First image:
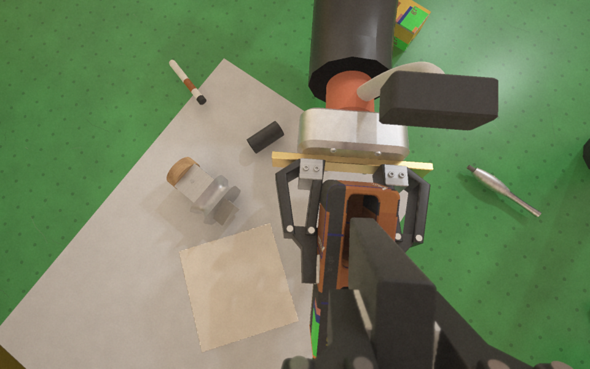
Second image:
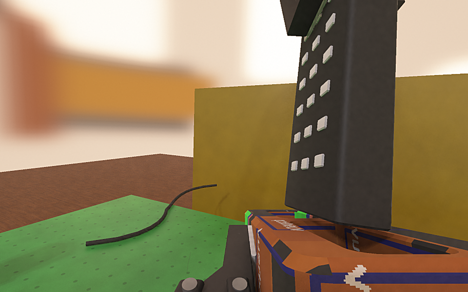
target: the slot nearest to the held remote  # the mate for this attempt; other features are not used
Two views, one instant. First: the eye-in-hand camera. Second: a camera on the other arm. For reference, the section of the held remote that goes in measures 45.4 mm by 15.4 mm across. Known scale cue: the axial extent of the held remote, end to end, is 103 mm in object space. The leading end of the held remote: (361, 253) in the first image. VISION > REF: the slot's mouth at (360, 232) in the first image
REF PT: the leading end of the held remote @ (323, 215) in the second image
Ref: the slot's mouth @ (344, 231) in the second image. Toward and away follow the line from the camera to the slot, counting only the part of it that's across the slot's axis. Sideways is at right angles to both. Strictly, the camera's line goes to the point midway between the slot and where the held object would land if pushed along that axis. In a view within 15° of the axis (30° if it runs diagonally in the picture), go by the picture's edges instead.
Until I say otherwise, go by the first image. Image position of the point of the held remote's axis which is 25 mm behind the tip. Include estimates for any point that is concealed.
(366, 266)
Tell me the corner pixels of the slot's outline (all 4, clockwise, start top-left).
(348, 193), (379, 195), (371, 270), (341, 268)
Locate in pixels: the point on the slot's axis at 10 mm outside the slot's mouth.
(364, 237)
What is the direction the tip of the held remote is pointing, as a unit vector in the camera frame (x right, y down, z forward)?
[0.14, -0.06, 0.99]
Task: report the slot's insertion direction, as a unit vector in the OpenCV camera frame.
[0.00, -0.11, 0.99]
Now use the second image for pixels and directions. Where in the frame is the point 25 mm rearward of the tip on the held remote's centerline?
(328, 145)
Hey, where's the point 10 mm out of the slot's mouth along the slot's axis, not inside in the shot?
(341, 196)
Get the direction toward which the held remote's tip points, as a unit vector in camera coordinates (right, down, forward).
[-0.14, 0.98, -0.15]
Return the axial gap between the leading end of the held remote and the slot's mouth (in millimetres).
3.4
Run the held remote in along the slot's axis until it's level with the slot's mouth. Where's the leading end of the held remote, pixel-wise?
(324, 225)
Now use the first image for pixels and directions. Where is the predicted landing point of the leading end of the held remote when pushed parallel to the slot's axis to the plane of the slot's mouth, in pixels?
(360, 251)
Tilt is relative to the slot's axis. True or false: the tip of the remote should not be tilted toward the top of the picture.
False
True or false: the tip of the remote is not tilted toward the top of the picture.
True
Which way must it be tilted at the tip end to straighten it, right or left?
left
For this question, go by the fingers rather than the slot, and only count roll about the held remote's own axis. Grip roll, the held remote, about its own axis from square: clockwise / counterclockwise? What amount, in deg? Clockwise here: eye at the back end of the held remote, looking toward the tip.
0°
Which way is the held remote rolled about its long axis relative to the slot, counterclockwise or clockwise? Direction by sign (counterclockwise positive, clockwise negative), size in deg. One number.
3
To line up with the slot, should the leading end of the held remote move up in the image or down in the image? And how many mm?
12.2 mm up
